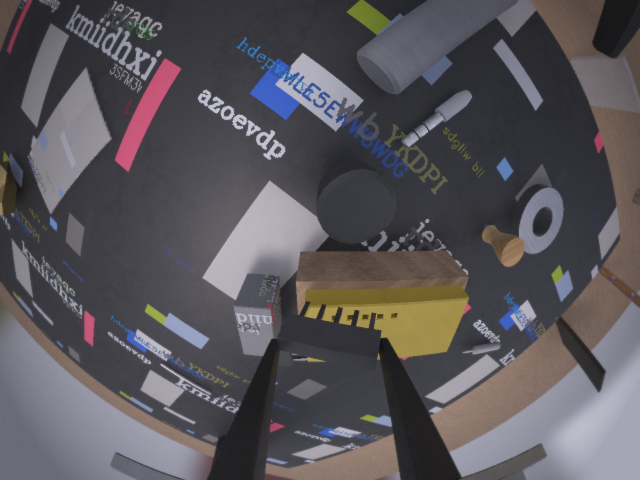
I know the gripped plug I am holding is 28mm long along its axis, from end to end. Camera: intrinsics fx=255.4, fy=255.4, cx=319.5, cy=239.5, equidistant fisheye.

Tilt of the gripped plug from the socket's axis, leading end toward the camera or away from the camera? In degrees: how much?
0.3° toward
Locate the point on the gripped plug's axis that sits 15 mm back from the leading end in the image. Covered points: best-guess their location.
[333, 331]
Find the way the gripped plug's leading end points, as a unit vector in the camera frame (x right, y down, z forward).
[0.27, -0.46, 0.84]
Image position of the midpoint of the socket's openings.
[365, 317]
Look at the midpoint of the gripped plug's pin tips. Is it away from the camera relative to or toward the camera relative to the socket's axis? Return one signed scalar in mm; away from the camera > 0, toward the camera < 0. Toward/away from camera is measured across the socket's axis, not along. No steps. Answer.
-13.7
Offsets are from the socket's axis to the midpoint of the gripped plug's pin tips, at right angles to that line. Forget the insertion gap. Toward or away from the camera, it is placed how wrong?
Too much toward the camera
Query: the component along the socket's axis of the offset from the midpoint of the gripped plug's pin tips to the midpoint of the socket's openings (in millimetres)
5.8
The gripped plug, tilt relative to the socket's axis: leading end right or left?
right
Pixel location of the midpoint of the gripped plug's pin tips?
[340, 309]
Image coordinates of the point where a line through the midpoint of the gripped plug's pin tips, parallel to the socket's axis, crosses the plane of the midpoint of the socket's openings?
[339, 301]
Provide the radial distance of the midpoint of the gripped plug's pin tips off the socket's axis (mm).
18.0
